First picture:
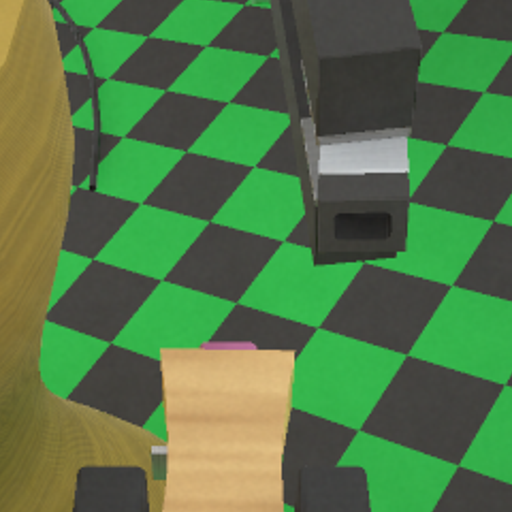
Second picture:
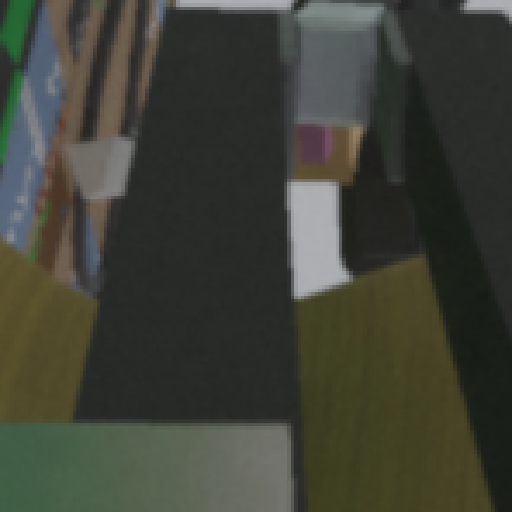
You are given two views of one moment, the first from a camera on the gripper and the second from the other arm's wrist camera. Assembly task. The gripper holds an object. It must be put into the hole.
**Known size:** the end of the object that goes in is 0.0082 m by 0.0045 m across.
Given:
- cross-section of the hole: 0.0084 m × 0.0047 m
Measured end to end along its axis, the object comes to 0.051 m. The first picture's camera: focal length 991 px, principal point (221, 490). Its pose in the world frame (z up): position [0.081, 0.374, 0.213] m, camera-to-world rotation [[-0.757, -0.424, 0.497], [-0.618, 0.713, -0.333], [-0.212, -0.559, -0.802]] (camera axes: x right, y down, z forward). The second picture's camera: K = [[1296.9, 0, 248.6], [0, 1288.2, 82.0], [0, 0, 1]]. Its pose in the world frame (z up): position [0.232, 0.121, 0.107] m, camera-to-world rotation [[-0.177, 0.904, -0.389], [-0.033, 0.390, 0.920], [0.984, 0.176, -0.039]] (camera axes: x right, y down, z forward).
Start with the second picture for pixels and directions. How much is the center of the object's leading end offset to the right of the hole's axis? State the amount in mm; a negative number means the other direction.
-8.2
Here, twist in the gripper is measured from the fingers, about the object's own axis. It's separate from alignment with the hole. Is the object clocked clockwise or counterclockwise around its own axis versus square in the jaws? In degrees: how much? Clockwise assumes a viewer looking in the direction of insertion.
0 degrees
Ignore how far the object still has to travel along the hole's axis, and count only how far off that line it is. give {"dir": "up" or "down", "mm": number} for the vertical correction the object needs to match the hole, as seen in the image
{"dir": "up", "mm": 18.5}
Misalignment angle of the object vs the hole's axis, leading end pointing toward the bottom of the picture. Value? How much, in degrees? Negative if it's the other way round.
4
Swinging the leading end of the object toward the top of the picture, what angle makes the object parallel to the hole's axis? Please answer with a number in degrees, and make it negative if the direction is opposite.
4
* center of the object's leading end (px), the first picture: (228, 353)
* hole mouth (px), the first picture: (362, 226)
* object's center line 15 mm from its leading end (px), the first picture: (226, 426)
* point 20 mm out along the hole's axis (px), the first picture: (362, 312)
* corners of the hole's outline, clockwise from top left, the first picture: (333, 213), (392, 212), (390, 239), (333, 240)
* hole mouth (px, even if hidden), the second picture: (351, 44)
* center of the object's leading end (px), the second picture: (311, 139)
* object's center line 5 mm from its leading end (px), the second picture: (317, 130)
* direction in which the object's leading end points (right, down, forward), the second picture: [-0.21, 0.25, -0.94]
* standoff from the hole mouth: 20.0 mm
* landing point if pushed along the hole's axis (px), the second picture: (292, 170)
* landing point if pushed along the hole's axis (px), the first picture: (239, 268)
